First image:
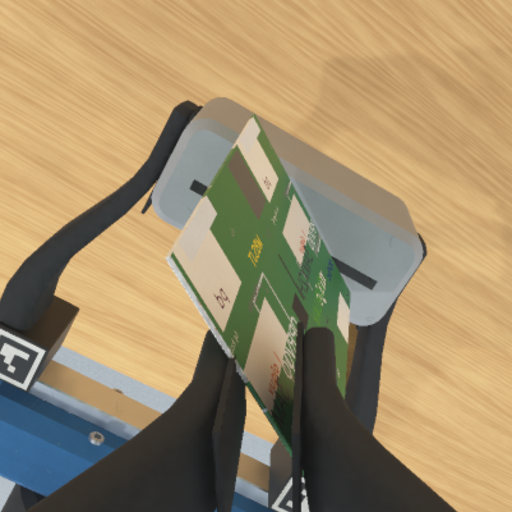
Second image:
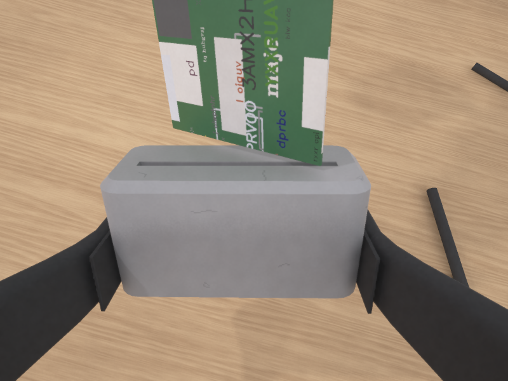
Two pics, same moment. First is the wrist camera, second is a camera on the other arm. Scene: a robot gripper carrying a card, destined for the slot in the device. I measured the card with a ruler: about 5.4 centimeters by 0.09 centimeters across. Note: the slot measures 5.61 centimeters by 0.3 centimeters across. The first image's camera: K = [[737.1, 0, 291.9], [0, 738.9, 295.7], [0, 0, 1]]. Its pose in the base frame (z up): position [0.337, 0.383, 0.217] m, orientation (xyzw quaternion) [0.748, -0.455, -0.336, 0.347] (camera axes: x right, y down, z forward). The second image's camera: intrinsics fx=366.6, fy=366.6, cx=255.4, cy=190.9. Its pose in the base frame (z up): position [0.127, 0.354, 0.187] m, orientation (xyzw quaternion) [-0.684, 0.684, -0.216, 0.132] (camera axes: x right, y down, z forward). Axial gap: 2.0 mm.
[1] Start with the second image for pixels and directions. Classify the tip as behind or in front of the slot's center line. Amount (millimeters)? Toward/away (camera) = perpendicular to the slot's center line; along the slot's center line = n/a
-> Behind, 10 mm
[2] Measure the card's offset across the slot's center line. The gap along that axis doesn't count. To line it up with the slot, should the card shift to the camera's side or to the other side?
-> the camera's side
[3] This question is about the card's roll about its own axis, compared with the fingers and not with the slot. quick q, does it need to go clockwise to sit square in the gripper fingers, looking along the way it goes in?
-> yes
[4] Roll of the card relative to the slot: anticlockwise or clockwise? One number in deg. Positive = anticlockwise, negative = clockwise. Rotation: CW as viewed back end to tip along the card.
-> -32.5
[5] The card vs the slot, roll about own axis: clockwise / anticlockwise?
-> Clockwise
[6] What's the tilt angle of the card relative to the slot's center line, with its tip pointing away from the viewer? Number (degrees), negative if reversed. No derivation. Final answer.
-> 4.8
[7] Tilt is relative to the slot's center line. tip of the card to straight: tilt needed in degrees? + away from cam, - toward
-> -4.8°
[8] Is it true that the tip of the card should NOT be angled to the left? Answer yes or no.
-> no
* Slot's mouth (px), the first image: [285, 236]
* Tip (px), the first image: [303, 208]
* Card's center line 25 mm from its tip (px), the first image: [294, 246]
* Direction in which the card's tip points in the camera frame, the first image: [0.10, -0.45, 0.89]
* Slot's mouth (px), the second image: [237, 163]
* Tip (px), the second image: [238, 144]
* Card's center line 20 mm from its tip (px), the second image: [234, 78]
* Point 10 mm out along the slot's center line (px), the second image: [236, 129]
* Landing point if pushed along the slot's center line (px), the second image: [239, 151]
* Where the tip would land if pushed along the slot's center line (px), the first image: [303, 206]
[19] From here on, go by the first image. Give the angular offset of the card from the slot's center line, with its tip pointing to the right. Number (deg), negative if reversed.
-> 3.5
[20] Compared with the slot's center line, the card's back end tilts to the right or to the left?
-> Left
